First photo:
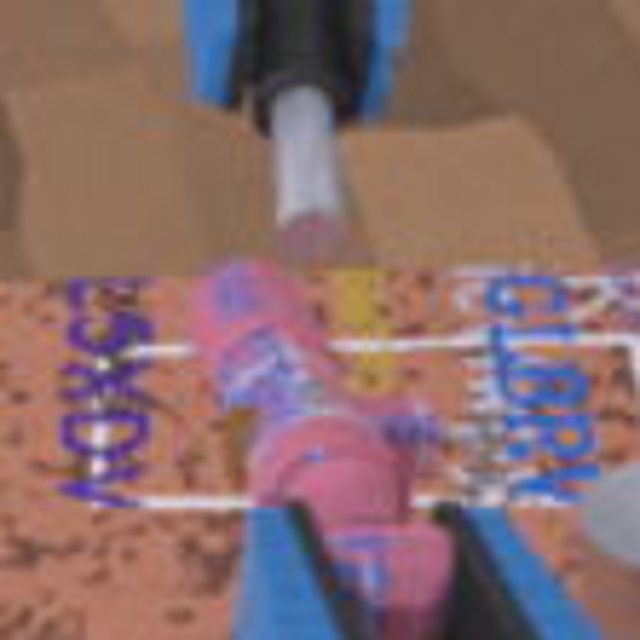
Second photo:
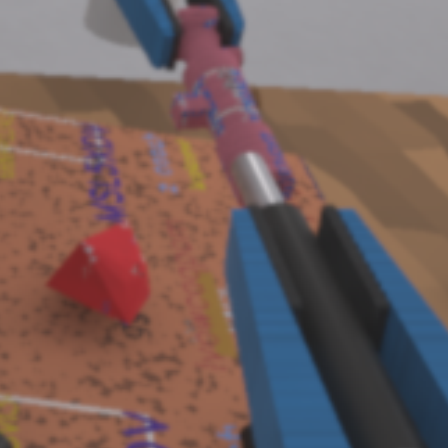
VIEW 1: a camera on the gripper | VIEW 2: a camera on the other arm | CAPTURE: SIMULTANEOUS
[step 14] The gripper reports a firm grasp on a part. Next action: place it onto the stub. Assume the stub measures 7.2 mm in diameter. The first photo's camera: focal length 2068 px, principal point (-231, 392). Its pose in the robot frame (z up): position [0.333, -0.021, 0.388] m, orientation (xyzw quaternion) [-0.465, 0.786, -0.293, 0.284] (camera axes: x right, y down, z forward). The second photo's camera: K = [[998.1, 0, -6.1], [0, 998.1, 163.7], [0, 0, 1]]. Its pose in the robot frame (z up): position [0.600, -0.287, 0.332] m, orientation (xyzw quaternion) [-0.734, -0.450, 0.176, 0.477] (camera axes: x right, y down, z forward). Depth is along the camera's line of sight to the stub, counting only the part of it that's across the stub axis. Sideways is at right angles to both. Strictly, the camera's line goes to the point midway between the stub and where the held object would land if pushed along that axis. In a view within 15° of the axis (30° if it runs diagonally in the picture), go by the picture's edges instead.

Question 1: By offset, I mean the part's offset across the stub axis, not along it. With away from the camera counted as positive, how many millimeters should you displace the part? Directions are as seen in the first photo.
-7 mm
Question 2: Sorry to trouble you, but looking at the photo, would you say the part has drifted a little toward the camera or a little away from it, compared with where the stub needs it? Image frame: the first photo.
away
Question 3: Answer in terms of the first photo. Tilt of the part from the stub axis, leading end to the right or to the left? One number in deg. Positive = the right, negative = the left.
-11
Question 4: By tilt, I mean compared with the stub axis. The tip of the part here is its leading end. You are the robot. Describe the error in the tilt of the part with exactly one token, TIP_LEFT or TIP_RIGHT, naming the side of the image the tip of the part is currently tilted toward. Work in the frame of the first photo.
TIP_LEFT
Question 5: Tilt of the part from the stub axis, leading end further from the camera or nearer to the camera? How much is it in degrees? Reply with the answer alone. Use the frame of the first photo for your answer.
further, 13°
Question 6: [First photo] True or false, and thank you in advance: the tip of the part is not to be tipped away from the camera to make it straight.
True
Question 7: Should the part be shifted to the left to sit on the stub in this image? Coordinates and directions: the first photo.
No
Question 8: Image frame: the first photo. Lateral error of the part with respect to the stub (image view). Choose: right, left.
Left
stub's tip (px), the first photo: (312, 234)
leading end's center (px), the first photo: (243, 311)
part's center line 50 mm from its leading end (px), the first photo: (357, 557)
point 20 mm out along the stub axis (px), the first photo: (323, 356)
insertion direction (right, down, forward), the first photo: [0.13, -0.69, 0.71]
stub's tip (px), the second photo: (247, 167)
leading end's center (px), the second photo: (266, 192)
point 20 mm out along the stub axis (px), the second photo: (227, 124)
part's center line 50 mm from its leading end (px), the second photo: (201, 52)
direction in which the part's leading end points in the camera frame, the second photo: [0.15, 0.70, -0.70]
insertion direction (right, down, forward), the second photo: [0.02, 0.49, -0.87]
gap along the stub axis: 4 mm
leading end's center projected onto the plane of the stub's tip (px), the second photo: (271, 201)
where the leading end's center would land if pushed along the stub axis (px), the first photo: (242, 288)
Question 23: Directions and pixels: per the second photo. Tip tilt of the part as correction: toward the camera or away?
As correction, the tip should be tilted 17° toward the camera.
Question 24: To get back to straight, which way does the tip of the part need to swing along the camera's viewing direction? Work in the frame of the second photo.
Toward the camera
